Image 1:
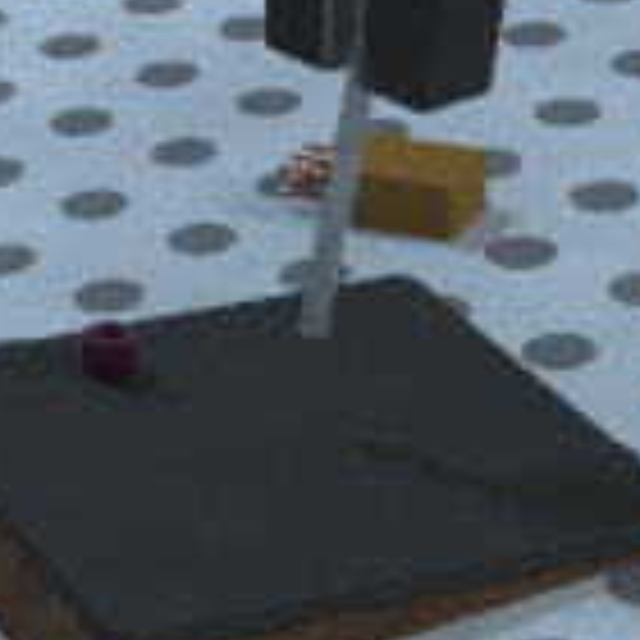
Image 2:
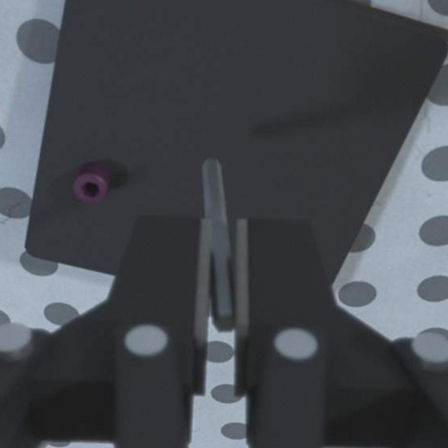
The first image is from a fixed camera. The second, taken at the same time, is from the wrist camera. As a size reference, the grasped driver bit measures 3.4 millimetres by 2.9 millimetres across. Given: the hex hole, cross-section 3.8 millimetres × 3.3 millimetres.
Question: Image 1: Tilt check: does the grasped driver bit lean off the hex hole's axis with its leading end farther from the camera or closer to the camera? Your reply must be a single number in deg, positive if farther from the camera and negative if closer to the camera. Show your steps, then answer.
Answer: Leading end at (311,334)
20 mm back along its center line: (343,170)
If it were straight, that would be at (320,170)
The difference has a component of 2.5 px farther from the camera
At about 3.59 px/mm, that's 2.5 / 3.59 = 0.7 mm
Its rear end leans asin(0.7 / 20) = 2° that way, so its leading end points closer to the camera
Answer: -2

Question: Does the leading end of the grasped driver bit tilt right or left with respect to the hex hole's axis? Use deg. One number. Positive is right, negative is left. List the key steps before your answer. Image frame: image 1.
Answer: Leading end at (311,334)
20 mm back along its center line: (343,170)
If it were straight, that would be at (320,170)
The difference has a component of 23.5 px right
At about 9.12 px/mm, that's 23.5 / 9.12 = 2.6 mm
Its rear end leans asin(2.6 / 20) = 7° that way, so its leading end points left
Answer: -7

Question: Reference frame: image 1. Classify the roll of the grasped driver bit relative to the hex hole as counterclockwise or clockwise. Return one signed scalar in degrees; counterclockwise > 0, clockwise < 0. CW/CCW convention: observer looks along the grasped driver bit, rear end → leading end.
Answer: 15

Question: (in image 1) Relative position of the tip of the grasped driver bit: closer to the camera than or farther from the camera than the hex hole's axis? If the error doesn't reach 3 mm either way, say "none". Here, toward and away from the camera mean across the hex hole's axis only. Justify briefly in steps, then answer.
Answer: Image 1: leading end at (311,334), hex hole at (110,331)
Image 2: leading end at (211,165), hex hole at (90,190)
Let g be the gap along the axis, d the offset away from image 1's camera, and s the offset to the right in image 1
s ≈ 23.0 mm
In image 1 it looks 0.2 mm out along the axis: 0.9 g + 0.44 d - 0.01 s = 0.2
In image 2 it looks 19.7 mm across the axis (right is positive): -0.91 d + 0.42 s = 19.7
Solving: g = 5.9 mm, d = -11.0 mm
Answer: Closer

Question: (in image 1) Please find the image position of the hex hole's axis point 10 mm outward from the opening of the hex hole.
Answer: (112,253)

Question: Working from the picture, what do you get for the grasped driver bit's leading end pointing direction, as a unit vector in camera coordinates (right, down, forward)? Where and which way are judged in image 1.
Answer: [-0.14, 0.89, 0.43]

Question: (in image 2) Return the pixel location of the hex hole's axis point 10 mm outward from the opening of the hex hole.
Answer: (82,219)

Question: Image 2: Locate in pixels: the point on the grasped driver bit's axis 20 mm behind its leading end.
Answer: (216,218)

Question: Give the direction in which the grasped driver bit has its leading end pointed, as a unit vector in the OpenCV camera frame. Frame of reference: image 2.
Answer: [-0.04, -0.53, 0.85]

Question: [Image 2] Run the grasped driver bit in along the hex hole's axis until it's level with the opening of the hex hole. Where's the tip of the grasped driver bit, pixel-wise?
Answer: (212,149)

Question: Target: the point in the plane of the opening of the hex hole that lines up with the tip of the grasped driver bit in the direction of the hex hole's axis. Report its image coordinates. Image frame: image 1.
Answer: (309,381)

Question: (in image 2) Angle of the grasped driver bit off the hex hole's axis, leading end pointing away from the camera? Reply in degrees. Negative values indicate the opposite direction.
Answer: 7
